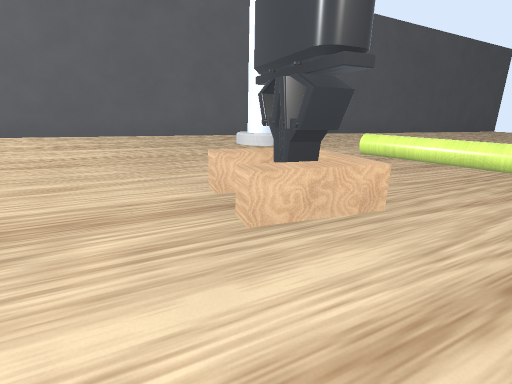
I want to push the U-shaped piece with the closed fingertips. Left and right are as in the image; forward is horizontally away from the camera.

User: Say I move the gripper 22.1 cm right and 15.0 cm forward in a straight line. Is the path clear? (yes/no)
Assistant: no
